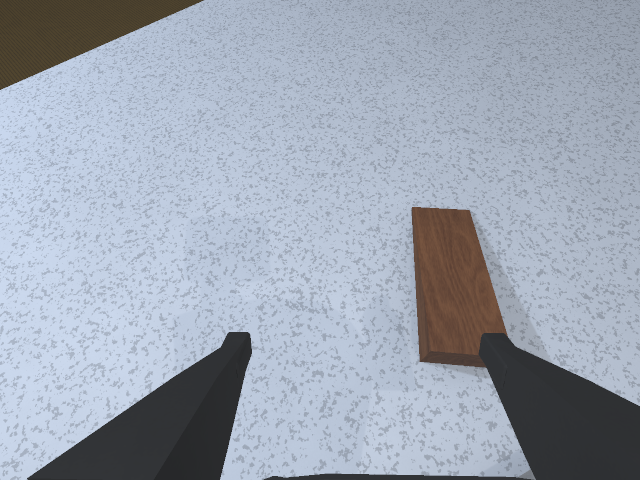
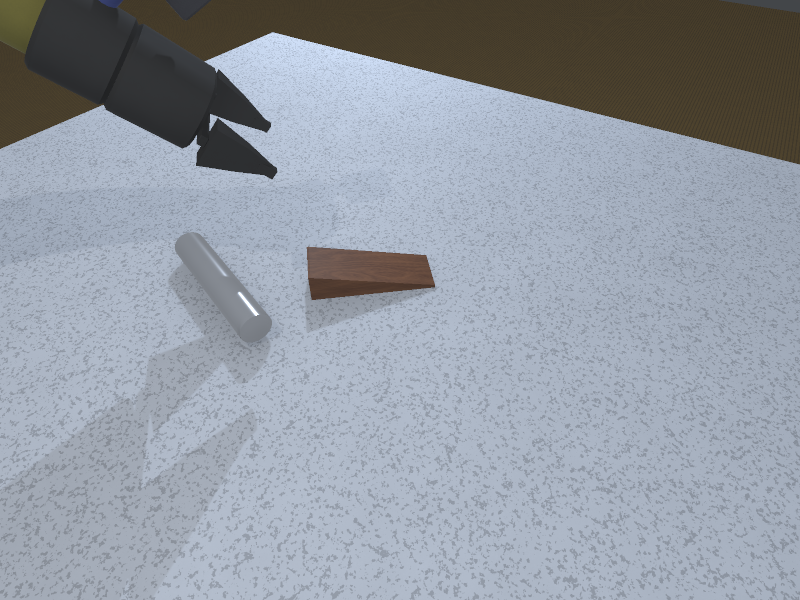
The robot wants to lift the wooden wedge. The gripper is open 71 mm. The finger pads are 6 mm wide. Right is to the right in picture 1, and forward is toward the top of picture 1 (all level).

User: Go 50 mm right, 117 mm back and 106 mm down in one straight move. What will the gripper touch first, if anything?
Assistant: The steel rod
